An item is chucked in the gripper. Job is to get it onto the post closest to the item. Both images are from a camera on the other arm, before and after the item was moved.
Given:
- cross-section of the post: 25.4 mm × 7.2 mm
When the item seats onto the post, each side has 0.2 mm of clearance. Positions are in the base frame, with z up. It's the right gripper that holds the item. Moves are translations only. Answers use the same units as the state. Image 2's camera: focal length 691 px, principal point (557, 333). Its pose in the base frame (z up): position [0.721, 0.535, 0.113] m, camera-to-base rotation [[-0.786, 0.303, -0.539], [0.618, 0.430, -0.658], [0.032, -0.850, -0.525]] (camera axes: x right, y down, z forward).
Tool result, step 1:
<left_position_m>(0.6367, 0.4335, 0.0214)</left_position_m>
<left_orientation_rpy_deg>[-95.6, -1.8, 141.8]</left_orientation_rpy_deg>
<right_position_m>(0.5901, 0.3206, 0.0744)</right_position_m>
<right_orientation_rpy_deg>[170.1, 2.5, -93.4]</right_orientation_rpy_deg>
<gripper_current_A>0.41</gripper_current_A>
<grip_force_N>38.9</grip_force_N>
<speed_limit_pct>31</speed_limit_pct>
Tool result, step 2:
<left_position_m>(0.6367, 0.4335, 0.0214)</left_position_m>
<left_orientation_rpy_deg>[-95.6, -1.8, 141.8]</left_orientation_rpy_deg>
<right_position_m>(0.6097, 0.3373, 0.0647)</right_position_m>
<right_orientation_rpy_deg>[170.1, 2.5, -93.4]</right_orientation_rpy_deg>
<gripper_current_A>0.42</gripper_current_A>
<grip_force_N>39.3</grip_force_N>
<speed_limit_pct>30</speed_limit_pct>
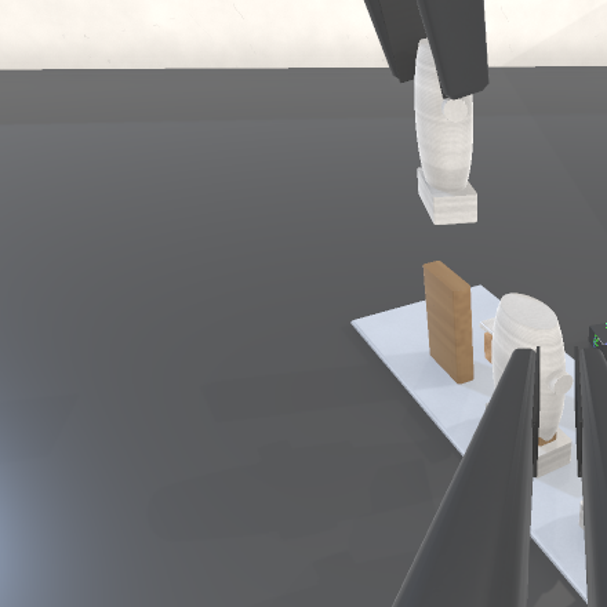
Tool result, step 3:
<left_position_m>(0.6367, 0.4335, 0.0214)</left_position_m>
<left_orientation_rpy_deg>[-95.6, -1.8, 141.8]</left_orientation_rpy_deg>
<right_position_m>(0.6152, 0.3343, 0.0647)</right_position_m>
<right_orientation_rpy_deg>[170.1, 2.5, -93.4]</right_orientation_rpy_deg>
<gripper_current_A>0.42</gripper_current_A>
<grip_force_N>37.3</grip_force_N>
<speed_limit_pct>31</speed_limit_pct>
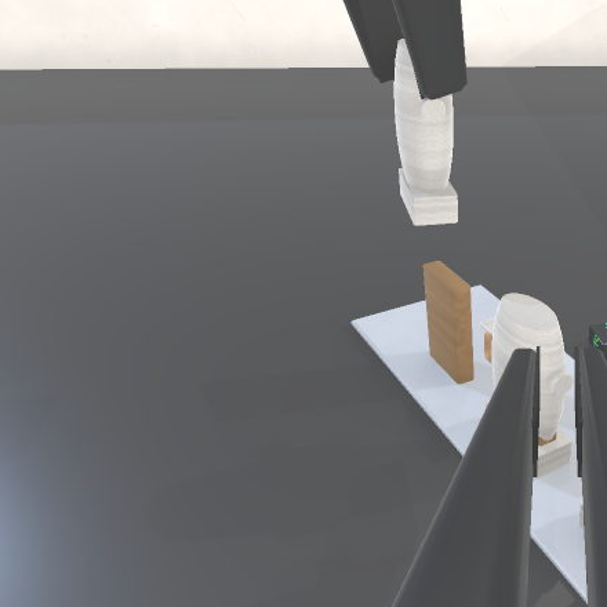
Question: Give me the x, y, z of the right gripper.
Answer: (0.6152, 0.3343, 0.0647)
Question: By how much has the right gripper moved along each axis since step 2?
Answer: (0.0055, -0.0030, 0.0000)
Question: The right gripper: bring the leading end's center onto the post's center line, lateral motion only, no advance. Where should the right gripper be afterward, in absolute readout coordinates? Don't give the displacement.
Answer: (0.6099, 0.3346, 0.0647)
